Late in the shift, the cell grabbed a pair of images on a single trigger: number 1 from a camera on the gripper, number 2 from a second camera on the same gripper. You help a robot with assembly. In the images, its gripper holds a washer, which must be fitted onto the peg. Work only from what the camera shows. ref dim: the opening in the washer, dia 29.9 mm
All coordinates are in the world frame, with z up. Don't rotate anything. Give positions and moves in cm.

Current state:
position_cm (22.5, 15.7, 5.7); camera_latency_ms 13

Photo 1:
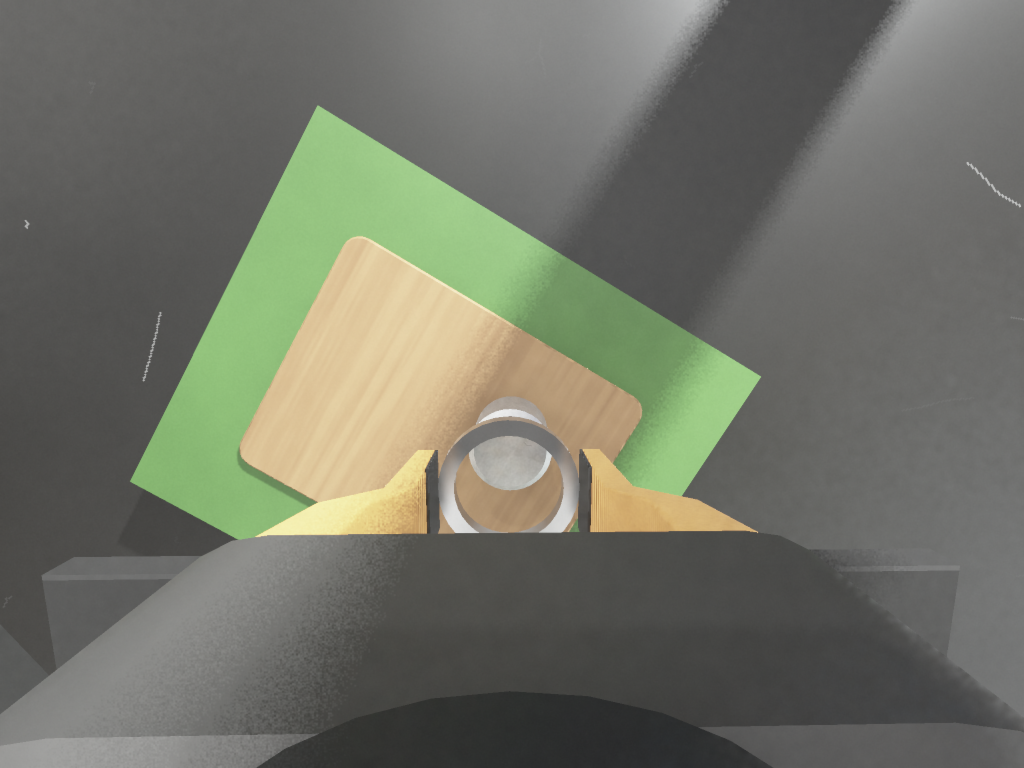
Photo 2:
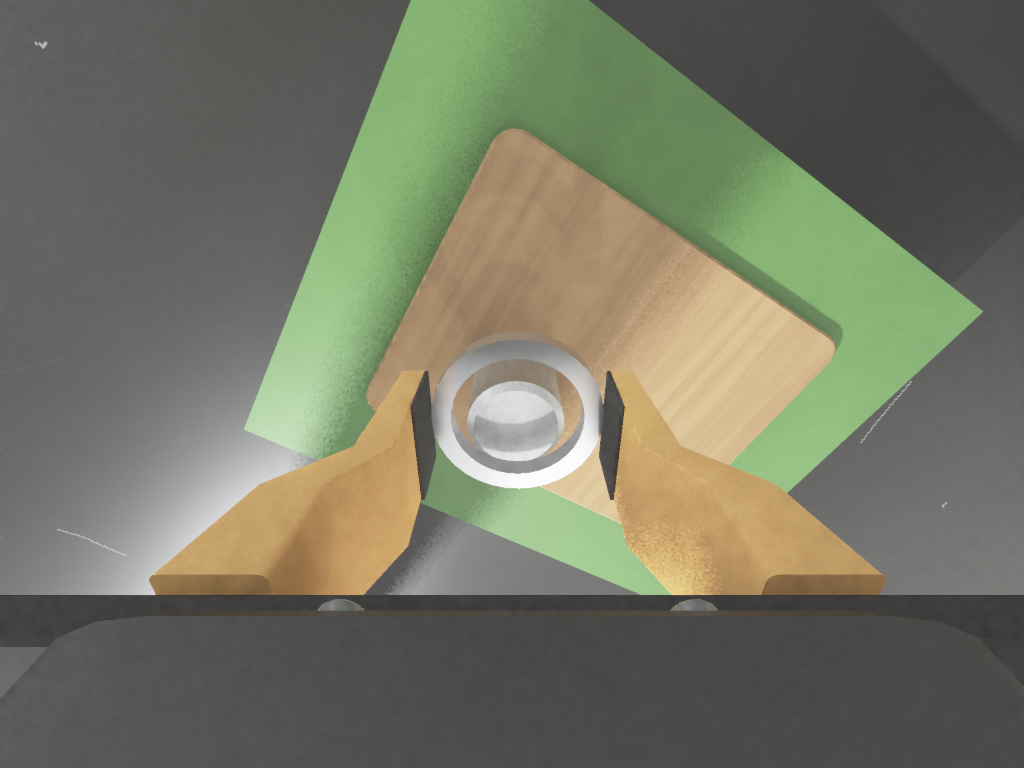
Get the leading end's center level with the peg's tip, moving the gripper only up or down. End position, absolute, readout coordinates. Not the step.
(22.5, 15.7, 5.3)
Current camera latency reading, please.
13 ms
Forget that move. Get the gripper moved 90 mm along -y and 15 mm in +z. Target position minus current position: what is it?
(0.0, -9.0, 1.5)
